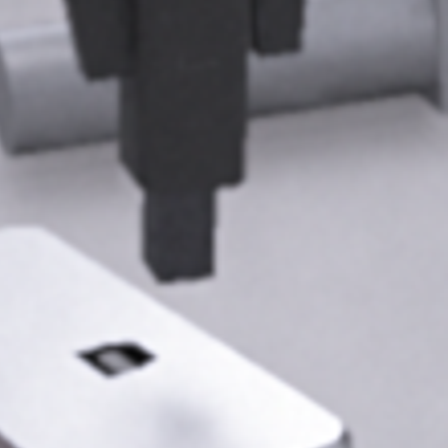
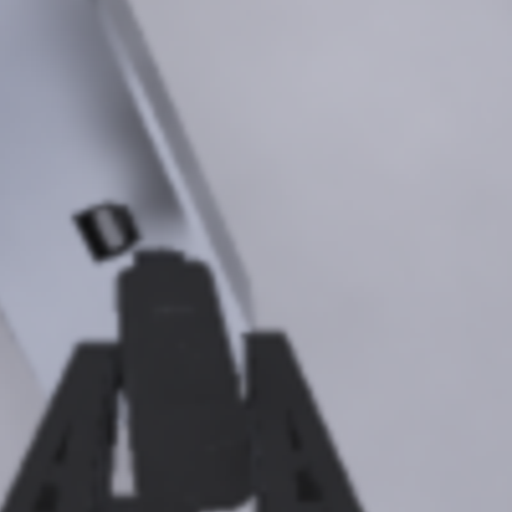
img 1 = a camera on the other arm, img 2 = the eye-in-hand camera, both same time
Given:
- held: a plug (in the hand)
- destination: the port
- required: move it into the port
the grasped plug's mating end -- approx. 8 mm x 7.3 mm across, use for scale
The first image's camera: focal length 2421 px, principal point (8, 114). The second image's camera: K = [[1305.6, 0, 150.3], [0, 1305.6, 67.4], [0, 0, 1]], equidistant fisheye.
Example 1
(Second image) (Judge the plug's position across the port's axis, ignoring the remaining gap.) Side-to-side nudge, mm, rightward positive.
-8 mm

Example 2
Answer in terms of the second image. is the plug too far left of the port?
no

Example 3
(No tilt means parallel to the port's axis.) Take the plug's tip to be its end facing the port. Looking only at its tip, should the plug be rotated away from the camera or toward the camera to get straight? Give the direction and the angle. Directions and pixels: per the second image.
Toward the camera, 3°

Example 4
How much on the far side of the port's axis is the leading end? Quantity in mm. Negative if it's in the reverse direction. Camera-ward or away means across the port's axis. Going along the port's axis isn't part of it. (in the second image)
1

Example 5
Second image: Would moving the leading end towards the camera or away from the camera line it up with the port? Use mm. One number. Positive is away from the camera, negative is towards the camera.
-1

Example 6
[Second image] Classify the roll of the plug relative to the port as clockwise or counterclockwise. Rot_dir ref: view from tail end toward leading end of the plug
Clockwise

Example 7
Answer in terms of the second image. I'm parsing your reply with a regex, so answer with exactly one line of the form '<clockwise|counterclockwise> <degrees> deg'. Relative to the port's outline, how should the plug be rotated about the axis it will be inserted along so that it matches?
counterclockwise 18 deg

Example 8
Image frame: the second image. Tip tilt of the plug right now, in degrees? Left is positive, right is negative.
+4°
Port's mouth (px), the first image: (118, 357)
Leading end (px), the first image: (179, 272)
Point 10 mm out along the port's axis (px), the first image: (113, 280)
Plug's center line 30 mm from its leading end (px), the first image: (183, 21)
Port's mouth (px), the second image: (108, 230)
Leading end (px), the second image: (160, 273)
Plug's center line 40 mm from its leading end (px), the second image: (184, 420)
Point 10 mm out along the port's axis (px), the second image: (105, 262)
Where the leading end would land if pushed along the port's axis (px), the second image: (161, 239)
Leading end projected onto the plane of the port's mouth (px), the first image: (183, 355)
